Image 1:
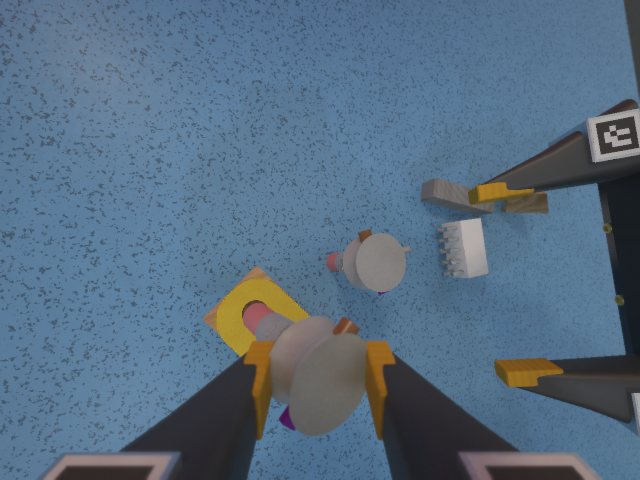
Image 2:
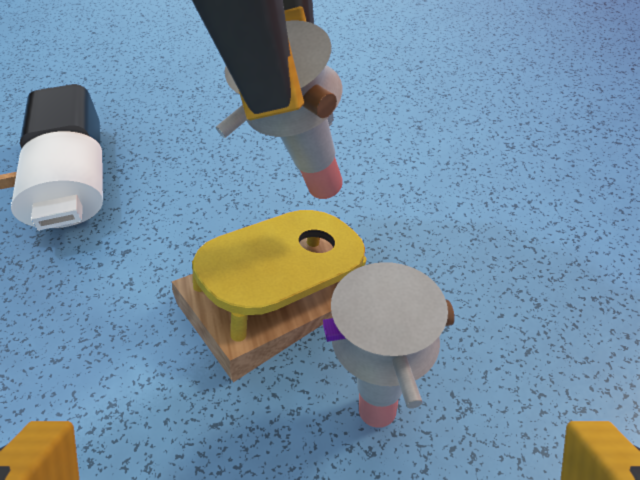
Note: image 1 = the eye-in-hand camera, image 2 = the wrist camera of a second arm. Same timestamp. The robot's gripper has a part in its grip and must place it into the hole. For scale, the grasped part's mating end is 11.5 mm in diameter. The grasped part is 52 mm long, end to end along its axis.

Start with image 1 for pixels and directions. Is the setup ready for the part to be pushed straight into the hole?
No. Tilt the part's back end 22.7 deg left and 16.5 deg up in the image, pivoting on its tip. Then slide it straight in.
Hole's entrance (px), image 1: [255, 313]
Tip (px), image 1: [255, 315]
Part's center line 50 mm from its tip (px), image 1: [330, 379]
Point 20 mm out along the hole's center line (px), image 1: [255, 315]
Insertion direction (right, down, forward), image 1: [-0.23, 0.18, 0.95]
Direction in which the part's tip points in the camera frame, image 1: [-0.58, -0.13, 0.80]
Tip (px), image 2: [325, 185]
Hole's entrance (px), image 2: [316, 240]
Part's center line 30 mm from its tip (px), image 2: [301, 121]
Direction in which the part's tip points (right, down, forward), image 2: [0.23, 0.50, 0.83]
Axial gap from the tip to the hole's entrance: 23.4 mm
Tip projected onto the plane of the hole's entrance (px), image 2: [316, 241]
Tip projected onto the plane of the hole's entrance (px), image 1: [255, 313]
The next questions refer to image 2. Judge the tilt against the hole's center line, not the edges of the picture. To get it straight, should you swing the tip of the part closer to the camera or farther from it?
closer
